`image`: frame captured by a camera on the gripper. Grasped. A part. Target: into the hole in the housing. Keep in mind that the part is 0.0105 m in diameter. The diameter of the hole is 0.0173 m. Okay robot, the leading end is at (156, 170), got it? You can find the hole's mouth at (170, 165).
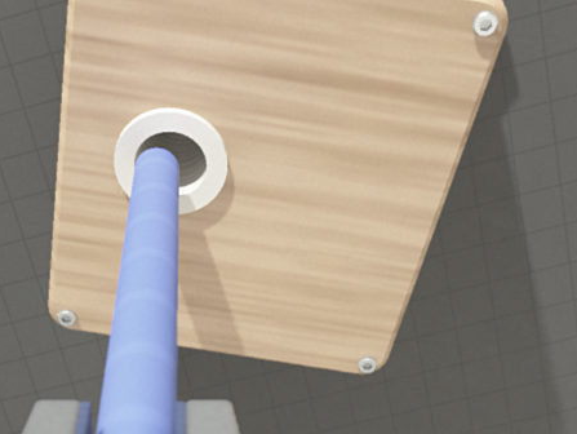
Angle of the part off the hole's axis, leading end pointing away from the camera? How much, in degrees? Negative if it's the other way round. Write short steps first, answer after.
If it were straight, the part would be seen about 30° from end-on
It's seen about 16° from end-on
Its rear end leans 30 - 16 = 14° nearer to the camera, so its leading end points further from the camera
Answer: +14

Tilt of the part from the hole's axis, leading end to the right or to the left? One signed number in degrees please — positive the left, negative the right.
+2

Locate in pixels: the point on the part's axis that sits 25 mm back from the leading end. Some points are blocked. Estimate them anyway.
(154, 204)

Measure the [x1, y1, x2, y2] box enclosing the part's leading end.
[134, 148, 179, 192]

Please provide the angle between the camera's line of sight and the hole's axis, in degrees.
29

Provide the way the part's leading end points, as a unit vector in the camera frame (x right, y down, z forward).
[0.00, -0.49, 0.87]

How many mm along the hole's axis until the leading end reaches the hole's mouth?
3.8 mm

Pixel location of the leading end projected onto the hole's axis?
(169, 173)

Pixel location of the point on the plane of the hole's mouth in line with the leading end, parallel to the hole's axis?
(158, 162)
